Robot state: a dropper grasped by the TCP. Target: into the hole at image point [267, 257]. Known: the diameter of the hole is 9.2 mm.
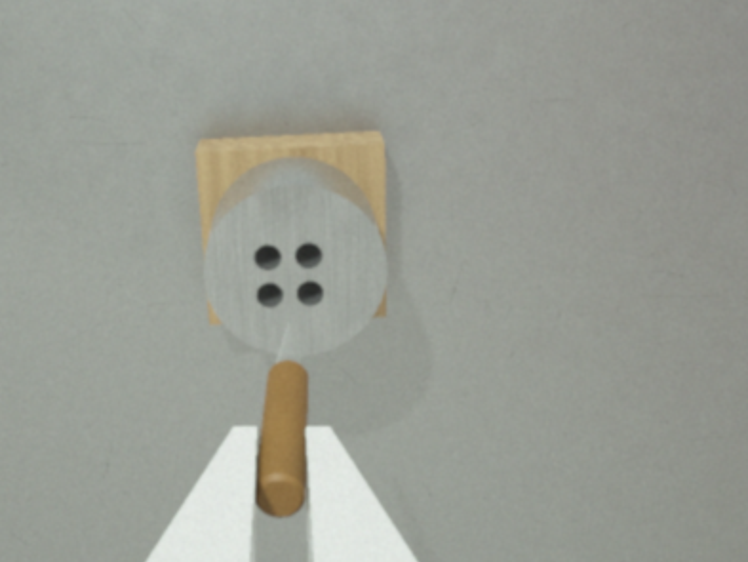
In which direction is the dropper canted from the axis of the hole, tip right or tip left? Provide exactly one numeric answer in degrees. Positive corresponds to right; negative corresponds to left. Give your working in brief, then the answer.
Tip at (292, 321)
50 mm back along its center line: (285, 407)
If it were straight, that would be at (294, 408)
The difference has a component of 8.6 px left
At about 4.18 px/mm, that's 8.6 / 4.18 = 2.1 mm
Its rear end leans asin(2.1 / 50) = 2° that way, so its tip points right
Final answer: 2
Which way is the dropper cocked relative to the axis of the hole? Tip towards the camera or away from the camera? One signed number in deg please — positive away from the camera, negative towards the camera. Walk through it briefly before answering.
Tip at (292, 321)
50 mm back along its center line: (285, 407)
If it were straight, that would be at (294, 408)
The difference has a component of 0.5 px towards the camera
At about 3.68 px/mm, that's 0.5 / 3.68 = 0.1 mm
Its rear end leans asin(0.1 / 50) = 0° that way
Final answer: 0
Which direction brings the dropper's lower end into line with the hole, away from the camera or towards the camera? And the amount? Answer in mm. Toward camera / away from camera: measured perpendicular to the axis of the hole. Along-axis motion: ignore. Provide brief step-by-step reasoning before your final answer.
Tip at (292, 321), hole at (267, 257)
Gap along the axis ≈ 42.9 mm
Pushed straight in, it lands at (290, 267)
Its miss has a component of 9.7 px away from the camera
Scale that way ≈ 2.8 px/mm
Offset = 9.7 / 2.8 = 3.5 mm
Final answer: Towards, 3.5 mm
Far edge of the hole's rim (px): (267, 270)
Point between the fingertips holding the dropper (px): (281, 449)
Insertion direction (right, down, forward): [0.00, -0.34, 0.94]
